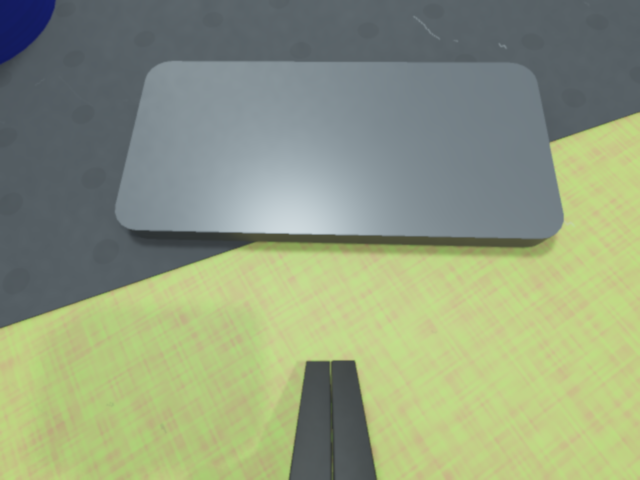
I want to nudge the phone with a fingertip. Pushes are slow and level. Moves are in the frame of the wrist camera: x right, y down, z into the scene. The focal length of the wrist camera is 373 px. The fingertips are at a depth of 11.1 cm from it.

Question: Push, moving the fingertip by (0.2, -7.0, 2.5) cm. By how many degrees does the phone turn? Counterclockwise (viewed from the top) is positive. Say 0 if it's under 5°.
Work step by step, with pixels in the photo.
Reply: The push goes from (330, 379) to (335, 160).
In the photo, it goes mostly up.
The center of mass is at (336, 147).
The push's line passes through the center of mass.
Pushing up, through the center of mass, slides it with almost no turn.
Answer: 0

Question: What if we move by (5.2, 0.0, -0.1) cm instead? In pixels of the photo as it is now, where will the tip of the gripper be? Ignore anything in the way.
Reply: (507, 380)

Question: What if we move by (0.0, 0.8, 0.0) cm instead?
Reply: (330, 405)
